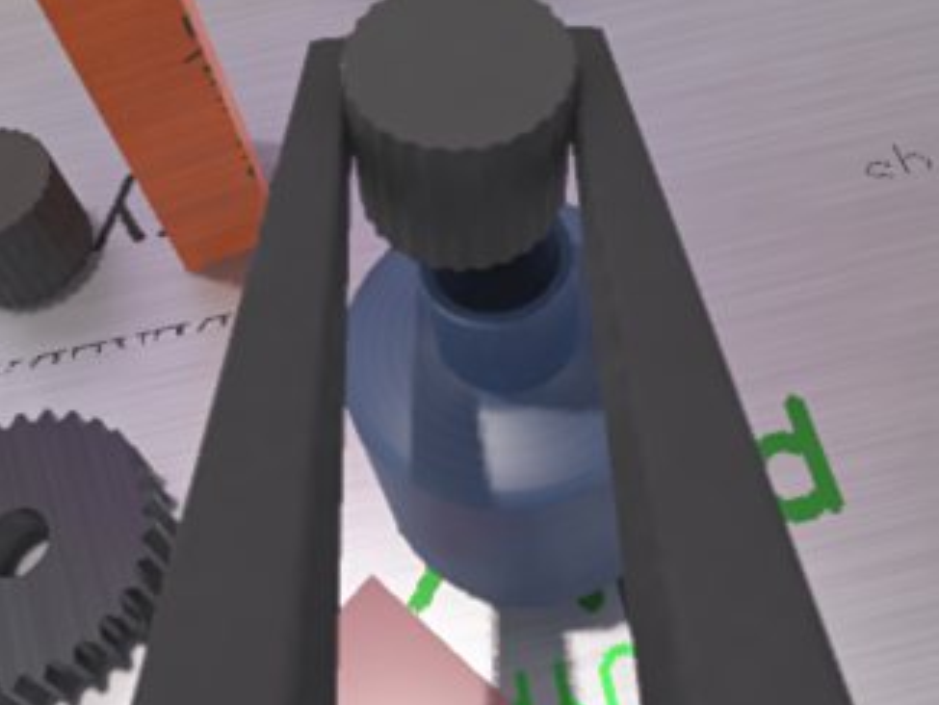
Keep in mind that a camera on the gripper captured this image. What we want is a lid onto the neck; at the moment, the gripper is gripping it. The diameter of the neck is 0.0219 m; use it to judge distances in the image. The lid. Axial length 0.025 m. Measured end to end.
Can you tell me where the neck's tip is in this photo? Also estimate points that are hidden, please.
[495, 256]
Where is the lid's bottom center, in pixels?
[463, 182]
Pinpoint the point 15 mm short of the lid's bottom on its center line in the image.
[460, 109]
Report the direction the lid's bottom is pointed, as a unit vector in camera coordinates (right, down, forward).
[0.00, 0.64, 0.77]
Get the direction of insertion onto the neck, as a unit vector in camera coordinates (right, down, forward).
[0.09, 0.63, 0.77]
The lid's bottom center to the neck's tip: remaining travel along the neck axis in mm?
10.7 mm
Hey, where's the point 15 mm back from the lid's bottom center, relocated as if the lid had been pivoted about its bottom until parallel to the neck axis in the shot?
[449, 110]
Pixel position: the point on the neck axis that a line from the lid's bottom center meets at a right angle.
[487, 212]
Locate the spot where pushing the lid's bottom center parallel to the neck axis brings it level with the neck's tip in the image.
[472, 226]
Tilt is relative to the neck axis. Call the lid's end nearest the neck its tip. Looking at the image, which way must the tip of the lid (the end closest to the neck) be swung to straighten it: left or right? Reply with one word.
right
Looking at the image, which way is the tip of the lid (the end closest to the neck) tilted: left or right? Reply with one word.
left
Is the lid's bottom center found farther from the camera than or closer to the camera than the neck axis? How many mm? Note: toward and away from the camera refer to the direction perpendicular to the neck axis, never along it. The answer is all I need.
5.5 mm farther
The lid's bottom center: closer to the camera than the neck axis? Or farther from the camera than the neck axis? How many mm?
5.5 mm farther
